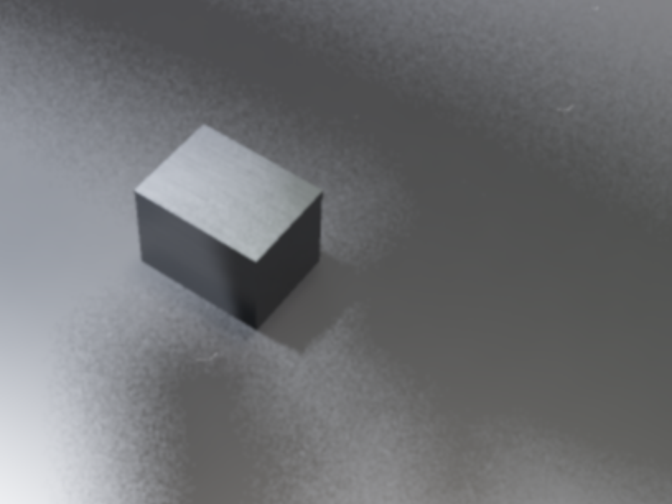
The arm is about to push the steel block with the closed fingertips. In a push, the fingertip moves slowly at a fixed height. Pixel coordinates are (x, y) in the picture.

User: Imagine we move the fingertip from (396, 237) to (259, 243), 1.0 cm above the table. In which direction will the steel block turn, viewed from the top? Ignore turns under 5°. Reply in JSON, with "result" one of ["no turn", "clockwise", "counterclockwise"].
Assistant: {"result": "no turn"}
